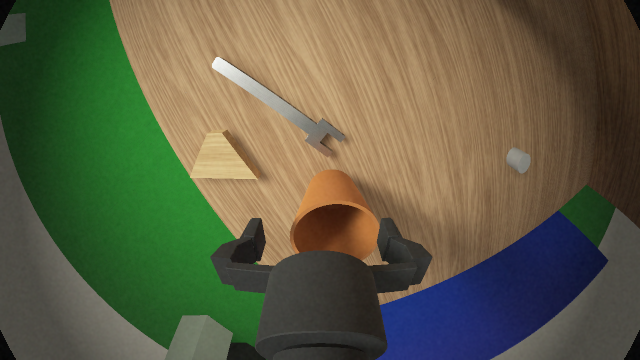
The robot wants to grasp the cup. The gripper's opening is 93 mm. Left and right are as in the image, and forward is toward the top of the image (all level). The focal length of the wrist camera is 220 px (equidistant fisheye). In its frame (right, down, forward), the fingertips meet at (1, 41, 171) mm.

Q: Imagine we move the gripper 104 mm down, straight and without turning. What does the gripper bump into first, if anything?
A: The cup

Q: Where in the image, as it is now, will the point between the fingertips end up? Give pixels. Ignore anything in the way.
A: (321, 175)

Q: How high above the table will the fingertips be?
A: 12 mm
